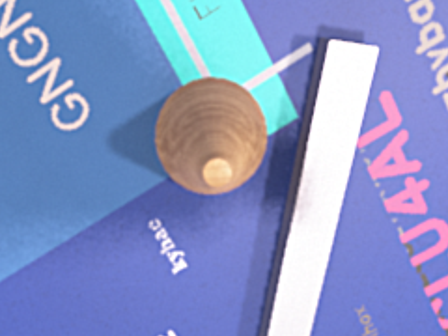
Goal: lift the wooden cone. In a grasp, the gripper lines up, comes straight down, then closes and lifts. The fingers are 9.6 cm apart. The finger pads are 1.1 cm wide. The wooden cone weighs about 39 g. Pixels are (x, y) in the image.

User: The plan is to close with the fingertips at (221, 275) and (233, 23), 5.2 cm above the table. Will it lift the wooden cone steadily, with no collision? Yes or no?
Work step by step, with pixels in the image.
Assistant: Way in: clear.
The fingers overlap it by 2.4 cm from their tips.
Width at the pads: 2.2 cm
Once gripped, the pads press on it about 15° from head-on.
Weight: about 39 g
Center of mass: (212, 146), 0.4 cm horizontally from the middle of where it's gripped
The pads can hold that.
Answer: Yes
